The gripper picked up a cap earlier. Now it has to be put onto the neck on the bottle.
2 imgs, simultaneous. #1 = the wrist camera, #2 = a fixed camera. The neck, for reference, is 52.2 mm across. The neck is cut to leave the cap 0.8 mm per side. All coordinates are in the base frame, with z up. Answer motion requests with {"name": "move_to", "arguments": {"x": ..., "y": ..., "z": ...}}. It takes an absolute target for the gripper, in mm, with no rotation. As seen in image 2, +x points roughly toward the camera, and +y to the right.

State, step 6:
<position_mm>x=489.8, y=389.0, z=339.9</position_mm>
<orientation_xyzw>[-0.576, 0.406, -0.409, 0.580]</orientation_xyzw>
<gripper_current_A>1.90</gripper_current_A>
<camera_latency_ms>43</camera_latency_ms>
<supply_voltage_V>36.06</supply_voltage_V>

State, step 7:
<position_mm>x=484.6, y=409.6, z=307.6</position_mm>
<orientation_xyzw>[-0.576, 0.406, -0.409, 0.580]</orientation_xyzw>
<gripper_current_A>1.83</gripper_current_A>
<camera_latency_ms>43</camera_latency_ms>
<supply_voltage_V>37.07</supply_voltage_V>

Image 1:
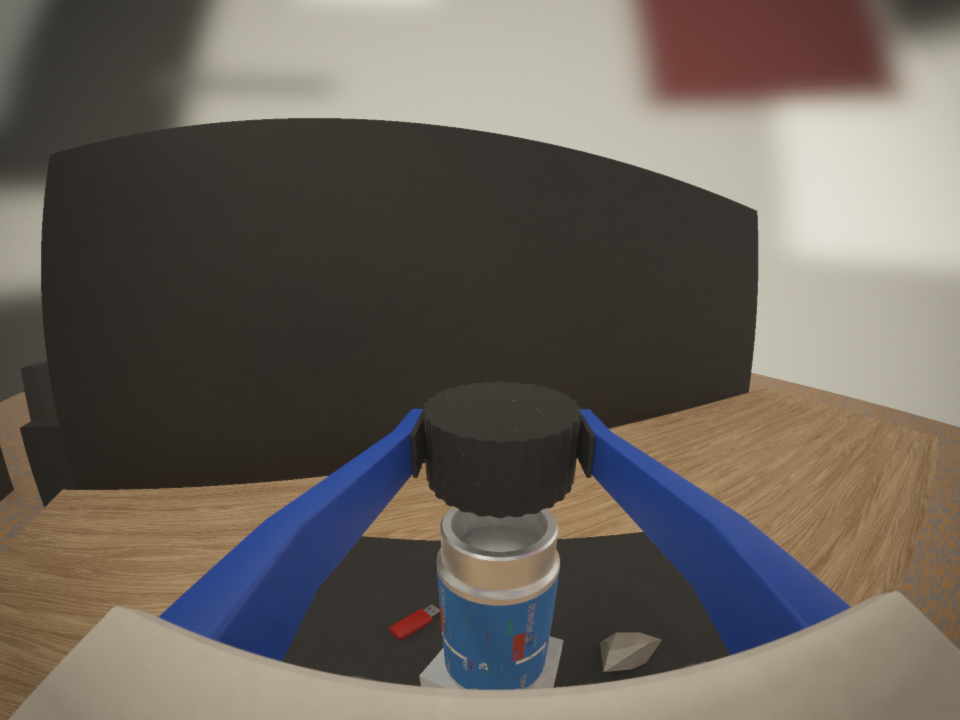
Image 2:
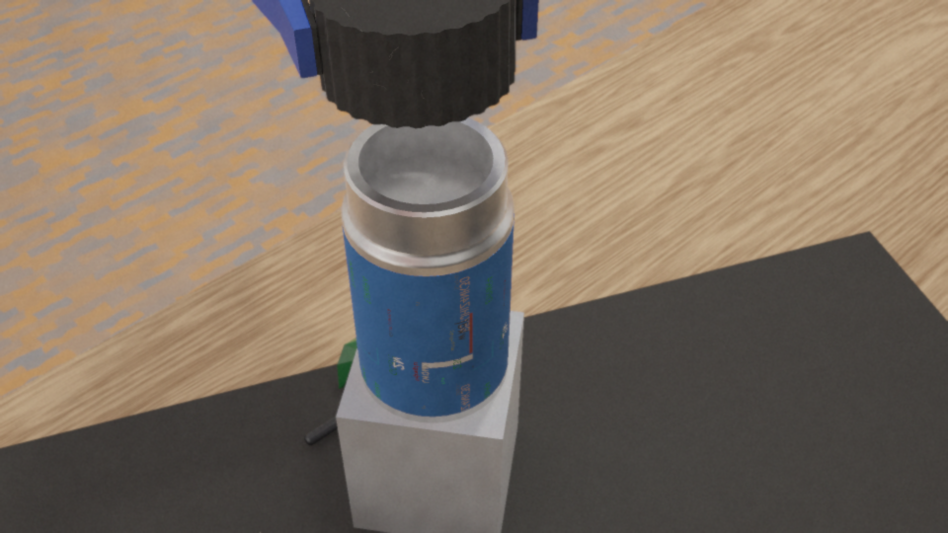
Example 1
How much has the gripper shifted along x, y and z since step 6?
x=-5.2, y=20.6, z=-32.3
